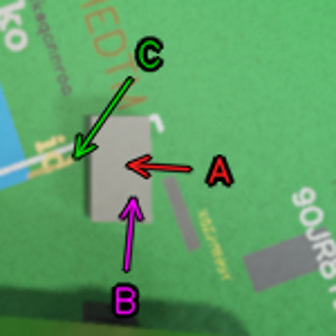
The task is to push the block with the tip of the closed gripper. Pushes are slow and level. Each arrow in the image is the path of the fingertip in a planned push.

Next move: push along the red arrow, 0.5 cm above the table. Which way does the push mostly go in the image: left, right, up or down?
left

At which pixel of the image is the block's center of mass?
(117, 165)

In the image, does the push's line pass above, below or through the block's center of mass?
Through it

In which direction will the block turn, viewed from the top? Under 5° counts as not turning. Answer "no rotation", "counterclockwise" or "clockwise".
no rotation
